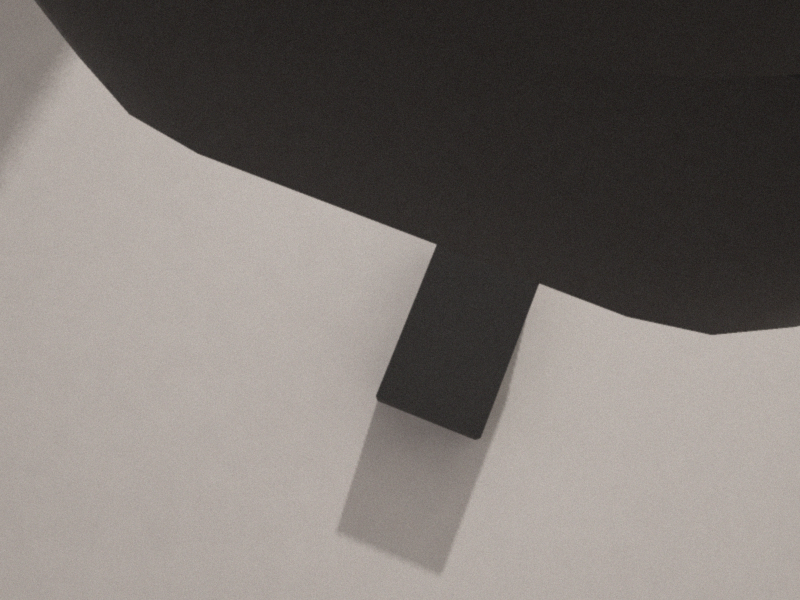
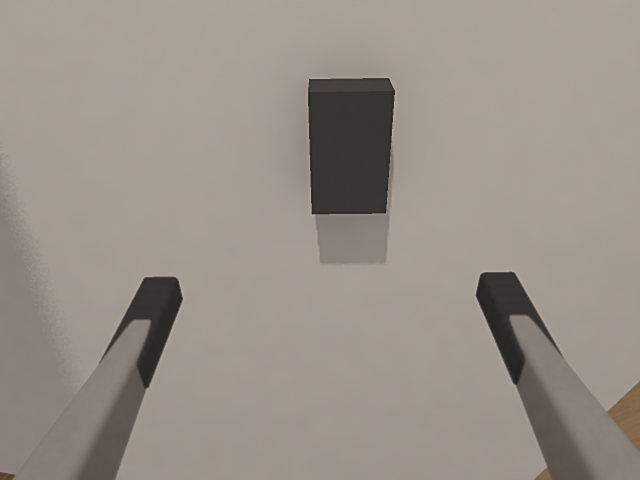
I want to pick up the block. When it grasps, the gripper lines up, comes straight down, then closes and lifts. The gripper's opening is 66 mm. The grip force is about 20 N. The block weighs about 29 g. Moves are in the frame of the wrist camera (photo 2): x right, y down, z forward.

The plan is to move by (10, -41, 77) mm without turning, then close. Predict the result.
The fingers miss it, and close on air.

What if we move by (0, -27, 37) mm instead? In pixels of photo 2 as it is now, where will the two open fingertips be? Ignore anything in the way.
(218, 187) and (434, 184)

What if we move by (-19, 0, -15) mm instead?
(58, 298) and (402, 293)
